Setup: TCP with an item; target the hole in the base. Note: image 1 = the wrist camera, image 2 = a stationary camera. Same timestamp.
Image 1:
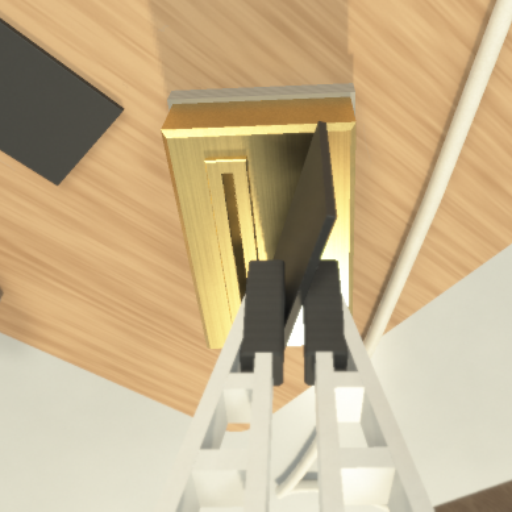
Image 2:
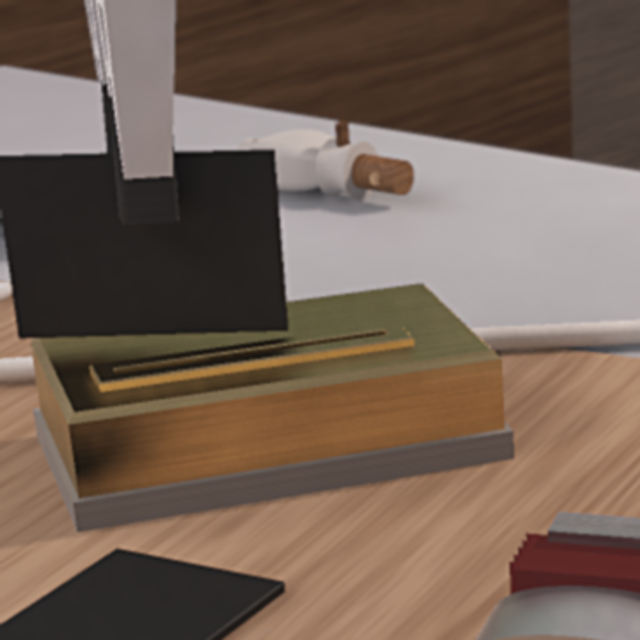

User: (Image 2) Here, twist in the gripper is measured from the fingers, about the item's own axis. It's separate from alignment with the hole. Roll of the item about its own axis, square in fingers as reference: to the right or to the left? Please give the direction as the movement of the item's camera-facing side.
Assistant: left

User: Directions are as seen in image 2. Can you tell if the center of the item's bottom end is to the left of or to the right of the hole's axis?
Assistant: left

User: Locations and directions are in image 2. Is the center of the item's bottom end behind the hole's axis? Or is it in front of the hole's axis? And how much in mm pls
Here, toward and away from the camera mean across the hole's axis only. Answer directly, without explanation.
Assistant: 15 mm behind

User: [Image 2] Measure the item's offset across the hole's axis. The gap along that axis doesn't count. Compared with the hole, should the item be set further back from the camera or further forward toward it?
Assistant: Further forward

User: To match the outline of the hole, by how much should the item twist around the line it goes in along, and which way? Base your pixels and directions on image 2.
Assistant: Anticlockwise, 17°.

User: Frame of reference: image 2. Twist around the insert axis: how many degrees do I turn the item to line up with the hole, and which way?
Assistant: 17°, counterclockwise

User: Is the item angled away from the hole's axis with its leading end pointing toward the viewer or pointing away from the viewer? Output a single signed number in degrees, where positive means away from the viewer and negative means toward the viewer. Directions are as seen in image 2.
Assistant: 0

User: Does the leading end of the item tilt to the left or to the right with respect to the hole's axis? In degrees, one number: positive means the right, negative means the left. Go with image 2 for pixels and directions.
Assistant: -1

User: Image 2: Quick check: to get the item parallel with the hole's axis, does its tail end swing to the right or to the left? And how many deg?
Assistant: 1° left
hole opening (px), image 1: (238,251)
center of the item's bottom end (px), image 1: (294,205)
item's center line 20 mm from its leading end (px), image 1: (294,252)
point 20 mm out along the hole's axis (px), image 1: (231,300)
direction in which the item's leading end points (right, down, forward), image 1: [-0.02, -0.54, 0.84]
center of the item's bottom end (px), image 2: (154,333)
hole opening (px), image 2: (253,350)
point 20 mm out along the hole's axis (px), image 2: (245,261)
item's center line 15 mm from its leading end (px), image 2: (147,267)
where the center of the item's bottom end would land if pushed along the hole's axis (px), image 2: (154,335)
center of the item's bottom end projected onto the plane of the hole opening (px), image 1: (294,204)

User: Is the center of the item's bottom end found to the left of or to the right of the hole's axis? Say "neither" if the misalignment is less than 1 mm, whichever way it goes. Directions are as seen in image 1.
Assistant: right

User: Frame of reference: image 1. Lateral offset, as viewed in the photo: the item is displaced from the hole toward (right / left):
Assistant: Right
